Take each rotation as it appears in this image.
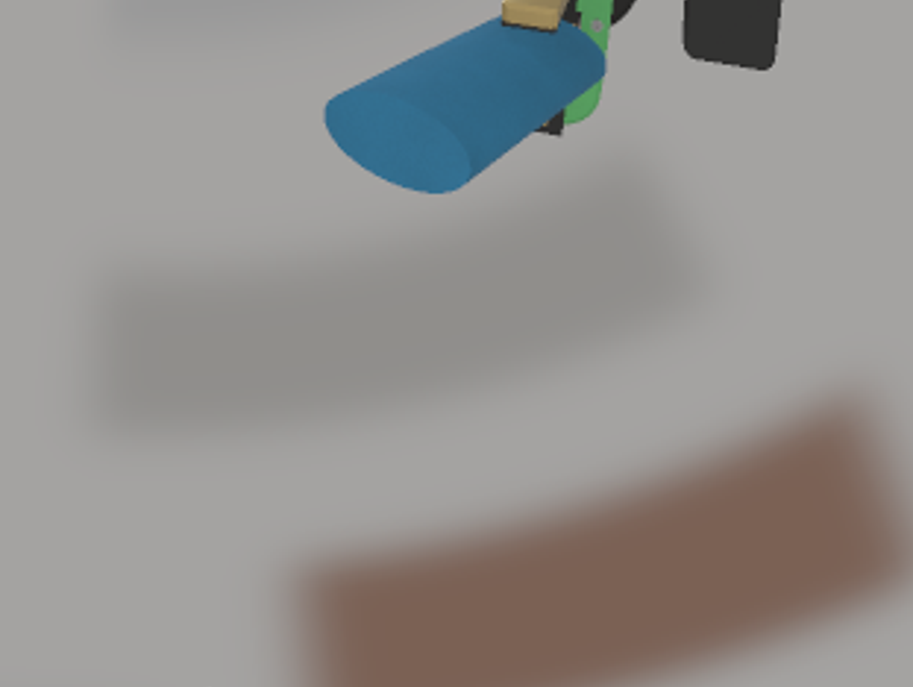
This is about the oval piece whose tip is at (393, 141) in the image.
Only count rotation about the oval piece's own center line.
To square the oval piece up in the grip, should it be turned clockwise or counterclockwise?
Counterclockwise
